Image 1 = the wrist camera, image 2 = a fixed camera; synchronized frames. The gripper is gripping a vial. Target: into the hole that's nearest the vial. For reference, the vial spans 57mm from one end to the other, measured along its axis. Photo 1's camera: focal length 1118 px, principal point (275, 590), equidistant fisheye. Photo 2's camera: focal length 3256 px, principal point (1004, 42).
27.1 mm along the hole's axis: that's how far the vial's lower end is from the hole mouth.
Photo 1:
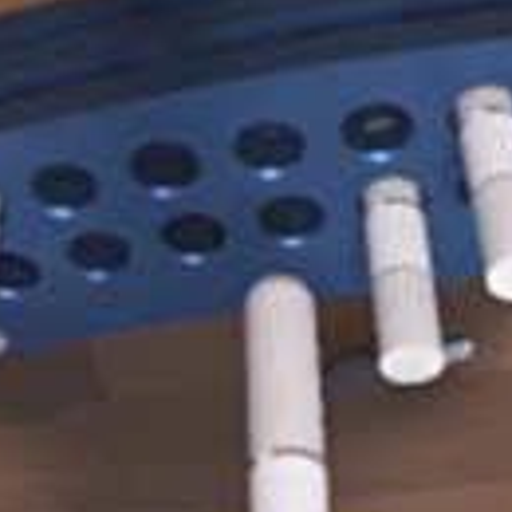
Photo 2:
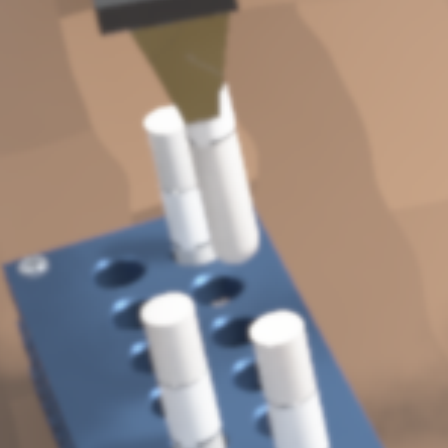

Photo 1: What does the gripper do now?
It's lined up and straight, so slide it straight in.
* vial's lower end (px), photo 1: (278, 283)
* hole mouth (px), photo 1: (269, 149)
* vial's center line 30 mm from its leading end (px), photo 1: (287, 479)
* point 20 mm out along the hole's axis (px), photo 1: (273, 247)
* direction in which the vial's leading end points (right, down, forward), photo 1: [-0.04, -0.91, 0.41]
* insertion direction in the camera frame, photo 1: [-0.03, -0.91, 0.42]
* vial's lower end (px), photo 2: (237, 258)
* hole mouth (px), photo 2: (259, 373)
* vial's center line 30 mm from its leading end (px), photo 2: (208, 125)
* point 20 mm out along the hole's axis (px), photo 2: (241, 288)
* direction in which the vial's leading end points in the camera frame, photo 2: [0.06, 0.85, 0.53]
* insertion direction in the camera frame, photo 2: [0.05, 0.85, 0.52]
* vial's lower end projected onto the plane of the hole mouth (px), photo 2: (262, 373)
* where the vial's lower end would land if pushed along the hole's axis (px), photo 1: (272, 146)
